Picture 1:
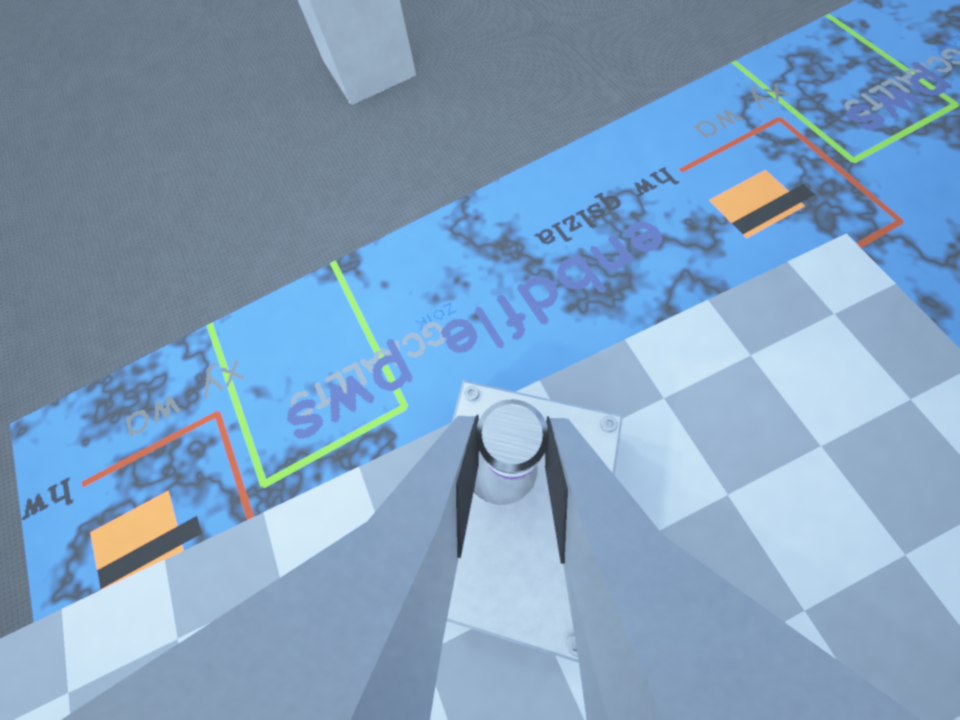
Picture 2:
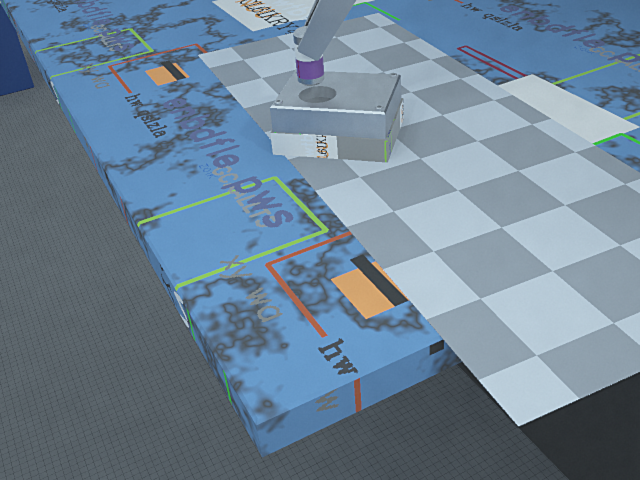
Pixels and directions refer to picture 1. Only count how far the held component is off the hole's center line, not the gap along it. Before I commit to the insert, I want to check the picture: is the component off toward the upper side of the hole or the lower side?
It's off toward the upper side in the picture.
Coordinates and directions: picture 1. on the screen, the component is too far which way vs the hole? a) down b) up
b
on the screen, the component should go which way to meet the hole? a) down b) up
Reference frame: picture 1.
a
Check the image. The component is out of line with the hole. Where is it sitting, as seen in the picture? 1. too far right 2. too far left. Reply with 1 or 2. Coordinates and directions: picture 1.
1
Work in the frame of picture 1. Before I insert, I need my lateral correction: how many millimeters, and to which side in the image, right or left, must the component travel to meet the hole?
4.5 mm, left
